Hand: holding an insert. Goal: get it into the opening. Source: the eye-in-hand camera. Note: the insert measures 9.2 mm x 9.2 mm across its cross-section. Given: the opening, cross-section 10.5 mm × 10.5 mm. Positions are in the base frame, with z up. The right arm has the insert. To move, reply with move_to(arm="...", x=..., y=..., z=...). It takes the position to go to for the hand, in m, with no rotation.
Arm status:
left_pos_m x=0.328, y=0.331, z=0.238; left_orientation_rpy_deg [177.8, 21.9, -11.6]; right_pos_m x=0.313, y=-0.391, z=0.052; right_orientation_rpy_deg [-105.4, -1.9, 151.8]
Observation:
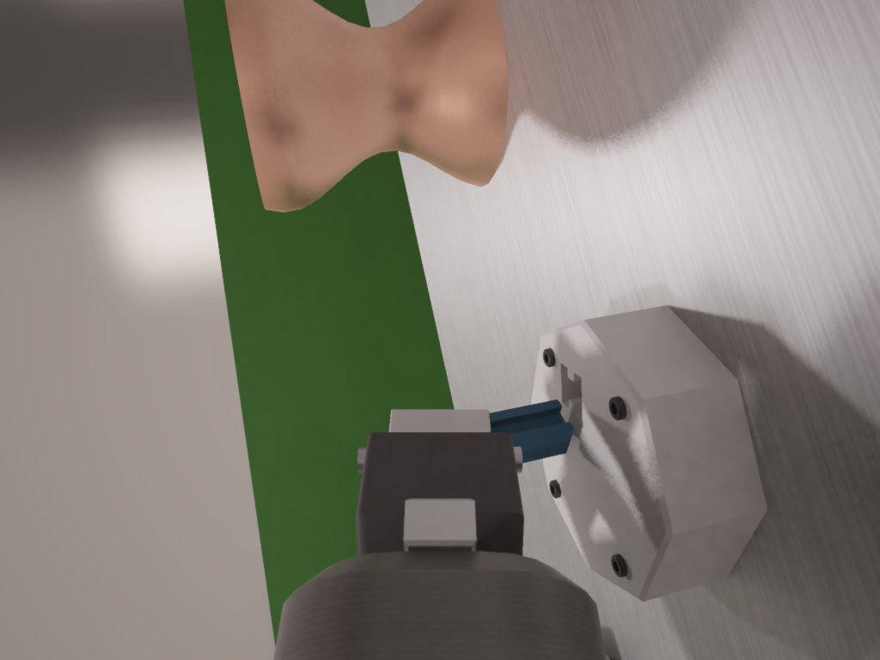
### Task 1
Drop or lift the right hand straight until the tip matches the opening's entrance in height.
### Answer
move_to(arm="right", x=0.313, y=-0.391, z=0.050)
